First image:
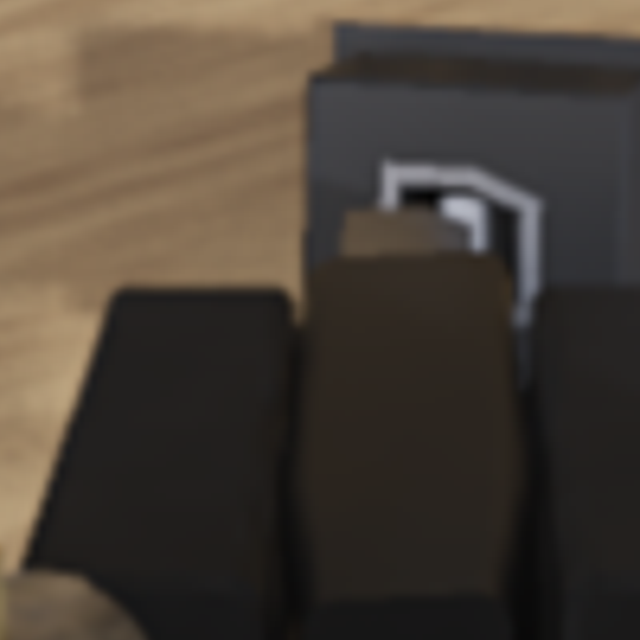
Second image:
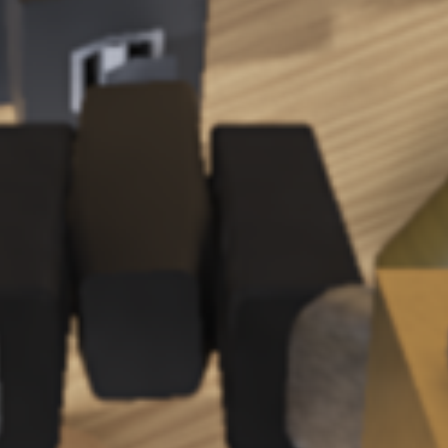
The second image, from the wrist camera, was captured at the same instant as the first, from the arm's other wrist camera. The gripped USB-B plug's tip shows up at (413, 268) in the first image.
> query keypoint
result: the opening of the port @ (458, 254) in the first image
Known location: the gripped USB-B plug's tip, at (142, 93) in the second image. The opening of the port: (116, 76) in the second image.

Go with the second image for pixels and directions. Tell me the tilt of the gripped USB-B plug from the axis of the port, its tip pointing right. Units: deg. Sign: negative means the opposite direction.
9
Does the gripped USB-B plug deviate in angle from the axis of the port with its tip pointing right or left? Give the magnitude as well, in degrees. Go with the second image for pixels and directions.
9° right
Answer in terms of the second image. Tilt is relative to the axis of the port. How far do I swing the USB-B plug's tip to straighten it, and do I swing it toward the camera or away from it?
17°, toward the camera
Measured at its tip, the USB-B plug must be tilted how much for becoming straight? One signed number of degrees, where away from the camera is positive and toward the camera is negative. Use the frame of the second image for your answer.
-17°
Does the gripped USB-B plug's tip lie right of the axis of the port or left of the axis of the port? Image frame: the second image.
Right
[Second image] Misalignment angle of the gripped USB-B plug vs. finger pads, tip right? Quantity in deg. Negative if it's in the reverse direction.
0
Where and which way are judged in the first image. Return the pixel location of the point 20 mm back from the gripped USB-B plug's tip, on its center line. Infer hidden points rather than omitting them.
(413, 451)
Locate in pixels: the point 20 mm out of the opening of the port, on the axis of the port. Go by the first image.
(371, 339)
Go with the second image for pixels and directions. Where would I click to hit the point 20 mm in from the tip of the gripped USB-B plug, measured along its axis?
(142, 194)
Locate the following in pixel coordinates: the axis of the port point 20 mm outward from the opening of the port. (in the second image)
(165, 209)
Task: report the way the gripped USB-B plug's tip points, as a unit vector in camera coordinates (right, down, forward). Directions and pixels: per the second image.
[0.00, -0.31, 0.95]
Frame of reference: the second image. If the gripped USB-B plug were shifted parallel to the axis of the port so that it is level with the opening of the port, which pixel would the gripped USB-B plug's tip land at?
(134, 72)
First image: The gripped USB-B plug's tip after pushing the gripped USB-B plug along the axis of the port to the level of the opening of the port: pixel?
(427, 255)
